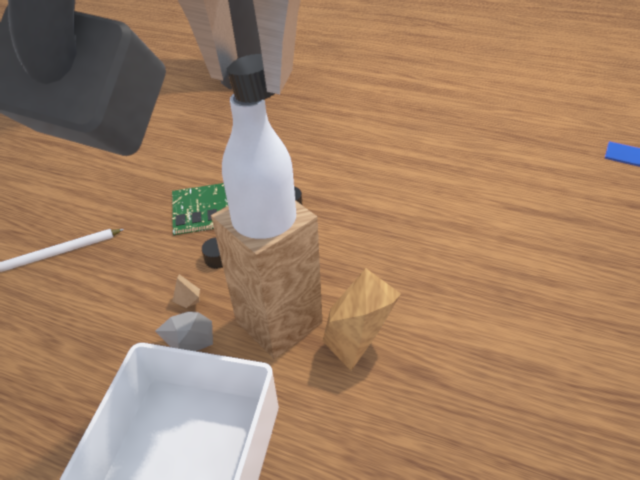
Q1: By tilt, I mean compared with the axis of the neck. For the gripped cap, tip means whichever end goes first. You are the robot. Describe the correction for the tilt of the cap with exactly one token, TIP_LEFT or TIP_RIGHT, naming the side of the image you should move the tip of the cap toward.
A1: TIP_LEFT

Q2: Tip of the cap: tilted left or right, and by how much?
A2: Right by 7°

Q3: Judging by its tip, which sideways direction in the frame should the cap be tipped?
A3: Left

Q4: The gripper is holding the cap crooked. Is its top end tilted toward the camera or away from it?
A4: away

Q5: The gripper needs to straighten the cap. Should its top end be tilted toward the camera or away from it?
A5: toward

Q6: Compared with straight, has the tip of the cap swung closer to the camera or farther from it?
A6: closer

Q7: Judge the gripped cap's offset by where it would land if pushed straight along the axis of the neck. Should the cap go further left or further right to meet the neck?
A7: left
